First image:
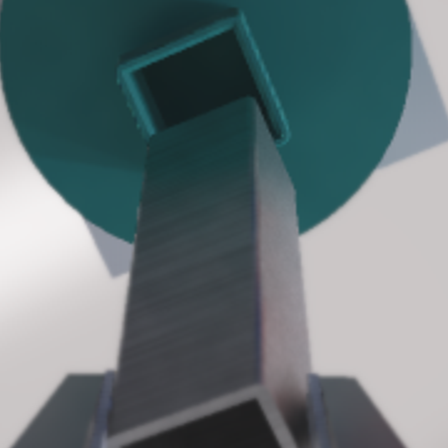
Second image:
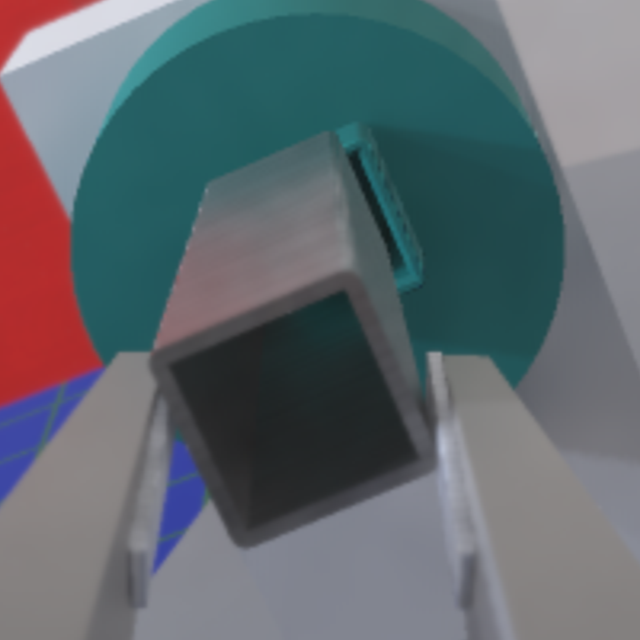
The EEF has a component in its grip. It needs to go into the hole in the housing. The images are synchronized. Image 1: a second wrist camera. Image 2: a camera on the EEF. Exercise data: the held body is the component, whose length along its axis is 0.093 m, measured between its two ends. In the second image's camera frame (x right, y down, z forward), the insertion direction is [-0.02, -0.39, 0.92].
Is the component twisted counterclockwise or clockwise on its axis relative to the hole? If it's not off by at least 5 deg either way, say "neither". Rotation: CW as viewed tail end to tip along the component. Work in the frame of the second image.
neither
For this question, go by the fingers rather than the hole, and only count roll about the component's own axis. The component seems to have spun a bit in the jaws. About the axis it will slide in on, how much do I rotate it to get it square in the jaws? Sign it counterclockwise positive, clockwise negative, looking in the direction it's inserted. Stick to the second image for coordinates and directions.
-24°
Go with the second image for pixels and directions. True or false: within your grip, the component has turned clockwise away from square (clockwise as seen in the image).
False
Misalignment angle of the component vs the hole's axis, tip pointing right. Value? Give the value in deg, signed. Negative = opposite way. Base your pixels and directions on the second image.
0
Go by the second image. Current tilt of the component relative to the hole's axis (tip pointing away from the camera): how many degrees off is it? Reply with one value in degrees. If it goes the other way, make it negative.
8
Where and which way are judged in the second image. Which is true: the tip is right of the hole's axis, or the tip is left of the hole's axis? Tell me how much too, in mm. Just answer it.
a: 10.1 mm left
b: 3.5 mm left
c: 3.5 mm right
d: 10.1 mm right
b
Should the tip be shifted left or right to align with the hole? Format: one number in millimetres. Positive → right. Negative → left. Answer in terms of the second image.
3.5
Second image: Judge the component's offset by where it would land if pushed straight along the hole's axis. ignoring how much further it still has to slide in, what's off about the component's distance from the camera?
it's too close
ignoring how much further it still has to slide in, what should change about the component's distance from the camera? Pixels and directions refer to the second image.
make it farther
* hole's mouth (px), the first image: (203, 104)
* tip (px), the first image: (221, 166)
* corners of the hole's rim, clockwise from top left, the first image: (127, 74), (232, 28), (276, 134), (174, 177)
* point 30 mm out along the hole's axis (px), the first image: (200, 142)
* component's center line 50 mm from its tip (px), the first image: (219, 301)
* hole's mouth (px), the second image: (321, 242)
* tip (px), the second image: (297, 221)
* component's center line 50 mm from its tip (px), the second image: (296, 301)
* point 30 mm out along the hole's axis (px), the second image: (321, 317)
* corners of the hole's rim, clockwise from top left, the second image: (230, 208), (358, 155), (410, 276), (285, 326)
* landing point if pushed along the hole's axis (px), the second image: (297, 191)
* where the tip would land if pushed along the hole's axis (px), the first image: (221, 147)
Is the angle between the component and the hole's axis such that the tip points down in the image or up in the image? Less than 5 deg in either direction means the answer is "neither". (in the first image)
up
